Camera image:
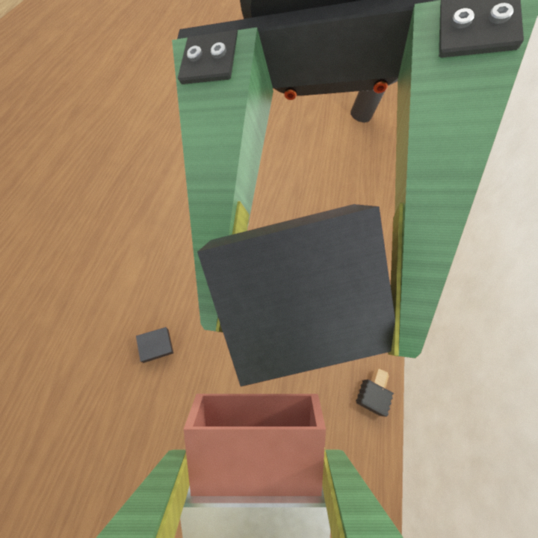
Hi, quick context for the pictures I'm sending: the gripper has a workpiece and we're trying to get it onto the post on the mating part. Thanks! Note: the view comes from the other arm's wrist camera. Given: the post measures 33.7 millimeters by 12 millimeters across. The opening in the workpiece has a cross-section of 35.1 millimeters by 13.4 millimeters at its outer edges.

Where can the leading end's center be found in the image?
(313, 350)
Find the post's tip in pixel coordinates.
(256, 410)
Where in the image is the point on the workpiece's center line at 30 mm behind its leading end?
(287, 240)
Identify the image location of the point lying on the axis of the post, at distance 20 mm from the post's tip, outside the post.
(254, 340)
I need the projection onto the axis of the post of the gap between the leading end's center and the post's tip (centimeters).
1.38 cm
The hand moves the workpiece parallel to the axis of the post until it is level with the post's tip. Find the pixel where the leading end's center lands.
(311, 394)
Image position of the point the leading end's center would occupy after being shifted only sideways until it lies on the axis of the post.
(255, 363)
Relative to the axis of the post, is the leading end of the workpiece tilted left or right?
right
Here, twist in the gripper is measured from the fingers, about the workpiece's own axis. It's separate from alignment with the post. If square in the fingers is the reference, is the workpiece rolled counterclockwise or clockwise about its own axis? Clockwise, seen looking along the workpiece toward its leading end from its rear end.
counterclockwise
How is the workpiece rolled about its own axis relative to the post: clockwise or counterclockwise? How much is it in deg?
counterclockwise, 2°
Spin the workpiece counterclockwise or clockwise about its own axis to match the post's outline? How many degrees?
clockwise, 2°
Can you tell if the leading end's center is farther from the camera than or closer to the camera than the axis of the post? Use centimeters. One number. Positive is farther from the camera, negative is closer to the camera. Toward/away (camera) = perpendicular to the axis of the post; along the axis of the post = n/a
+0.65
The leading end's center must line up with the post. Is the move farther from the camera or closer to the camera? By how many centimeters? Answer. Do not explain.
closer, 0.65 cm
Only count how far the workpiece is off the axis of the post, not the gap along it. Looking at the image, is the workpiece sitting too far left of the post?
No
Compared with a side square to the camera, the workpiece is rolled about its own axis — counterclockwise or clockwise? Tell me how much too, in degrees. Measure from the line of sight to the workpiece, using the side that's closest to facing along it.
counterclockwise, 3°
